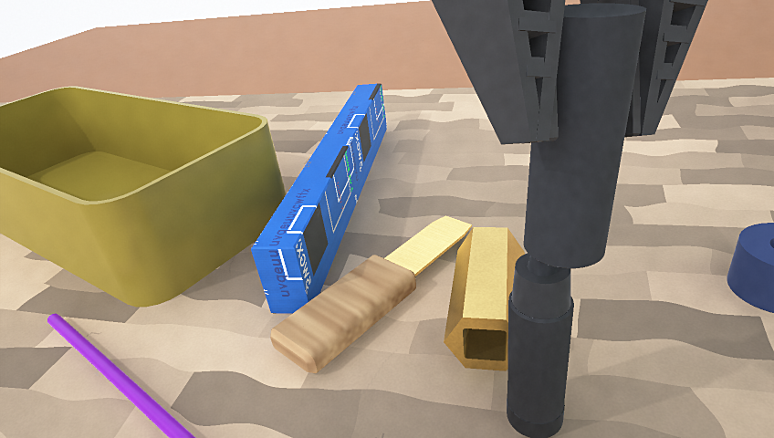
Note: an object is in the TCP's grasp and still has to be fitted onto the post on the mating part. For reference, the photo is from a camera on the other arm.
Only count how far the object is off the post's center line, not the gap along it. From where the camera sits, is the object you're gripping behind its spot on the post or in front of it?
In front
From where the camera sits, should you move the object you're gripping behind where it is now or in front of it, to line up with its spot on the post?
Behind
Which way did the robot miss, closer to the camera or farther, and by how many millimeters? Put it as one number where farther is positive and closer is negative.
-4.2 mm
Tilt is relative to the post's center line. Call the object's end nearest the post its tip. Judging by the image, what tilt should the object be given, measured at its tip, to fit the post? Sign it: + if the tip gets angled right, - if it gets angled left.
2°
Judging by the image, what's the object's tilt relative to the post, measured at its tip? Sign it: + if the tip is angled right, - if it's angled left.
-2°
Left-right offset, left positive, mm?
-4.1 mm
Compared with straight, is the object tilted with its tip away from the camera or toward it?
It's tilted with its tip toward the camera.
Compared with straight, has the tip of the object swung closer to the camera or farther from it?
closer
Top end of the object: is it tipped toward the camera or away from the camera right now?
away
